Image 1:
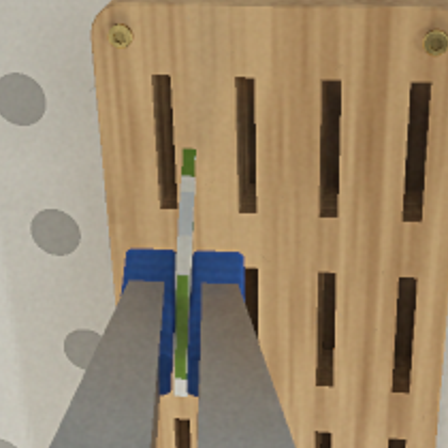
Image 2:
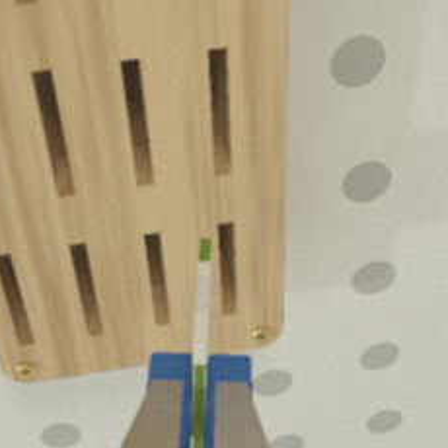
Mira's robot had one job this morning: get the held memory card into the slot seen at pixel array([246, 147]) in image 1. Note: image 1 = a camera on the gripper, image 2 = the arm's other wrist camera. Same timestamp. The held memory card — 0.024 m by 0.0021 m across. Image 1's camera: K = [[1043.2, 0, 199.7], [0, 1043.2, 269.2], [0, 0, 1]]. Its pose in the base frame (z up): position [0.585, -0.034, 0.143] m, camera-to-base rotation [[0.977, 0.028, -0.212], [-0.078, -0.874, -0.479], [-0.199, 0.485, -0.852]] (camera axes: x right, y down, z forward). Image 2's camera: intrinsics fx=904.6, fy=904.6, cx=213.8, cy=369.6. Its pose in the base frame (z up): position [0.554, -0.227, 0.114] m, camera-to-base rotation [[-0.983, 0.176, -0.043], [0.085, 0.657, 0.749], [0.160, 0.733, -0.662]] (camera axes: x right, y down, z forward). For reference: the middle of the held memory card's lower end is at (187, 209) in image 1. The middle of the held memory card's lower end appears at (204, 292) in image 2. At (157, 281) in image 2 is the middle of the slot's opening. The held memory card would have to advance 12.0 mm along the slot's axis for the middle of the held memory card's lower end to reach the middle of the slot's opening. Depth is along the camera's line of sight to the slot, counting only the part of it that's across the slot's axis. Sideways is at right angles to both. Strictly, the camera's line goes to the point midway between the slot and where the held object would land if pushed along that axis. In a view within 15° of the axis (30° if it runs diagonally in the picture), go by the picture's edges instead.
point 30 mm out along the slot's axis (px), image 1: (213, 225)

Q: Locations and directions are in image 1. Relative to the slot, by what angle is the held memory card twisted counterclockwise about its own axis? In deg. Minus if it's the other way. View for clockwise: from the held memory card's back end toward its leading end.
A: -5

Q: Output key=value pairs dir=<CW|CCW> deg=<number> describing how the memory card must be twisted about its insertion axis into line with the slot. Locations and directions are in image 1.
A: dir=CCW deg=5

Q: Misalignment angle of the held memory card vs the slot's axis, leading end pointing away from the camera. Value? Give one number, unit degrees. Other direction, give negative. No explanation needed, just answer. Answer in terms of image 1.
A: -5

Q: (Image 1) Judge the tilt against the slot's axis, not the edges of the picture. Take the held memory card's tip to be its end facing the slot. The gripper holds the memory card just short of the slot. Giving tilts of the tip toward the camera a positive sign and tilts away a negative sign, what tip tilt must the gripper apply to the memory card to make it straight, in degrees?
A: -5°
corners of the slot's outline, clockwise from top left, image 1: (234, 77), (254, 77), (256, 213), (238, 212)

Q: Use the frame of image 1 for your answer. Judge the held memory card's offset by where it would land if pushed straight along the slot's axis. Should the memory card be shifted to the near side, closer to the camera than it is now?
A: Yes

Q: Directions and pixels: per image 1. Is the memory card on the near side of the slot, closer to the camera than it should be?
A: No

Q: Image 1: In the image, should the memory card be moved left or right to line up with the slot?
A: Right

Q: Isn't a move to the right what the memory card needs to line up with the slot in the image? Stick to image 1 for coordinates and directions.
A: Yes
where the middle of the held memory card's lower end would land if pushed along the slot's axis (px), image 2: (195, 251)
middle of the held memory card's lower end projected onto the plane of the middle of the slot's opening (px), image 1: (202, 179)
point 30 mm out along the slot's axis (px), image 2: (177, 392)

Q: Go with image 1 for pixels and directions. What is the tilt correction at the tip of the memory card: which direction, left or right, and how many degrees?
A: Right, 13°

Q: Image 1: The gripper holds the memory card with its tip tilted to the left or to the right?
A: The tip is tilted to the left.
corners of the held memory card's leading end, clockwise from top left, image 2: (199, 237), (211, 237), (208, 343), (197, 343)
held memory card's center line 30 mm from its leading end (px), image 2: (199, 395)
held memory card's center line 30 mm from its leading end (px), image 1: (182, 329)

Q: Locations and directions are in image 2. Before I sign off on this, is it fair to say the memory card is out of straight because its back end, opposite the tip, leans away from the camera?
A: No

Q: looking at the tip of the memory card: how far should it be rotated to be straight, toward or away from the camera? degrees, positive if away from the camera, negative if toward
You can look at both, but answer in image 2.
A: -10°
